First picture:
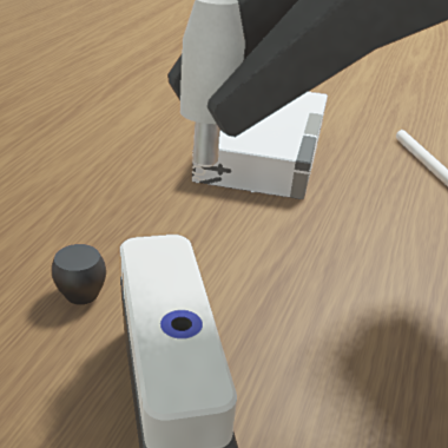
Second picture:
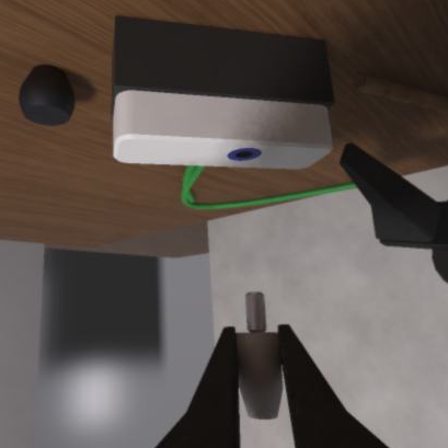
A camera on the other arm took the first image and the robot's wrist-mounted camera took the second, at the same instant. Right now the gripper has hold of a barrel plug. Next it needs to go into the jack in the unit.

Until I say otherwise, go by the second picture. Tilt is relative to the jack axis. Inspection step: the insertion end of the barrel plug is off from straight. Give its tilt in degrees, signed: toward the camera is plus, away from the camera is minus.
-3°
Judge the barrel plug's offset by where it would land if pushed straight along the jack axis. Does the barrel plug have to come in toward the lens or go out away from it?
out
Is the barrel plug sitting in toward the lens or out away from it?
in
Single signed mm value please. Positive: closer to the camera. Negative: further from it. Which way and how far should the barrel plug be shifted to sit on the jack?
-6
